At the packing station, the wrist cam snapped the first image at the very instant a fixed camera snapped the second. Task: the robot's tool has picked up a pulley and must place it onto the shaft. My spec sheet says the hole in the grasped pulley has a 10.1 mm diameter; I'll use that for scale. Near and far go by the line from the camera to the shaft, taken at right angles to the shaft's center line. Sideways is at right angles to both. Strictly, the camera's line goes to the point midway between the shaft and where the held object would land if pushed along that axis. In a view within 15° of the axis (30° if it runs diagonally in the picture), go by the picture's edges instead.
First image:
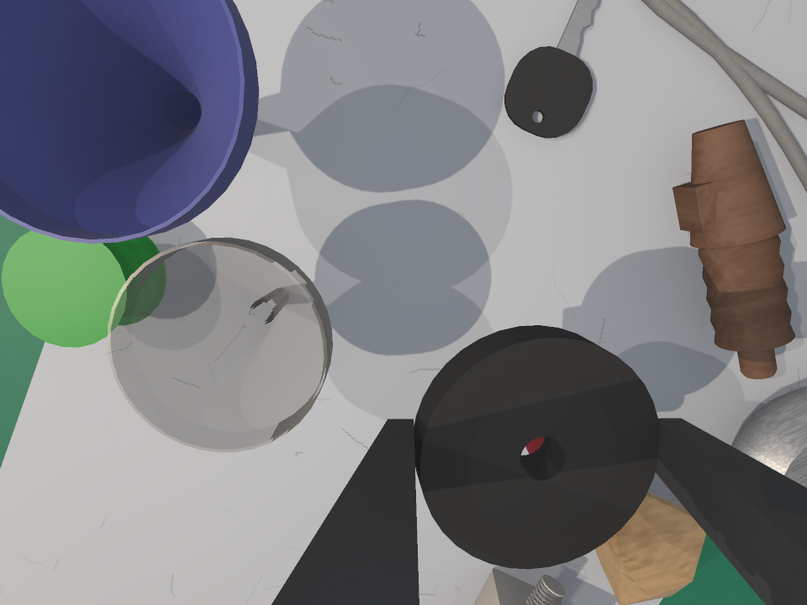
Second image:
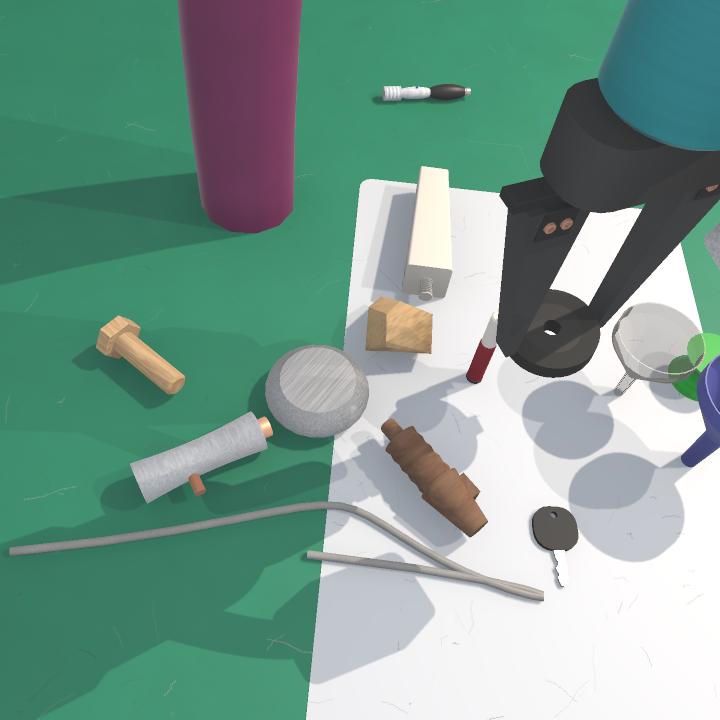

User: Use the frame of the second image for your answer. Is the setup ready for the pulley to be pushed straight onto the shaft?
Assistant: Not yet. Swing the pulley's back end 4.6° right and 6.3° farther from the camera, pivoting on its leading end. Shift the pulley 30.2 mm left and 3.9 mm farther from the camera. Then slide it straight on.
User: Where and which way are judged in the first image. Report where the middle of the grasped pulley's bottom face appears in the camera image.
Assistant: (524, 435)
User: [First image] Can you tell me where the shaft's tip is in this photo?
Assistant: (583, 520)
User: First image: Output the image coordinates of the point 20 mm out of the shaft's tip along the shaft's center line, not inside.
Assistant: (613, 577)
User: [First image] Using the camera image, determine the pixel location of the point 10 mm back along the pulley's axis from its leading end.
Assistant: (540, 455)
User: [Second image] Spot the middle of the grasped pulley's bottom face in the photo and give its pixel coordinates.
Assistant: (548, 338)
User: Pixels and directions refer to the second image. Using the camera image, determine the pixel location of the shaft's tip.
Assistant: (499, 316)
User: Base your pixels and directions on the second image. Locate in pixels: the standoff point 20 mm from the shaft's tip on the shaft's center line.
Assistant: (508, 295)
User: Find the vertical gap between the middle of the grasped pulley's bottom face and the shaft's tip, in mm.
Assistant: 5.0
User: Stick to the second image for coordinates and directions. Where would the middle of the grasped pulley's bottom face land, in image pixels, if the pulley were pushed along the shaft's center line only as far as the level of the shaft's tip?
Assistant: (545, 342)
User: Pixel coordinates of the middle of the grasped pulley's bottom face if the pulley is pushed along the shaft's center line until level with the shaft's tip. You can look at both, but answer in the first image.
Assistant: (520, 425)
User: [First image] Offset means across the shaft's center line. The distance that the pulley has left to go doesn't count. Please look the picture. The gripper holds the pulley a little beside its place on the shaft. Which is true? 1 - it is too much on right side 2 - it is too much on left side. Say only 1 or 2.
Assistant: 2
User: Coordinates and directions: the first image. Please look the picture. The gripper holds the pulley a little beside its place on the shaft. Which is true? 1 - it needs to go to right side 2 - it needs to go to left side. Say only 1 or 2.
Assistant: 1
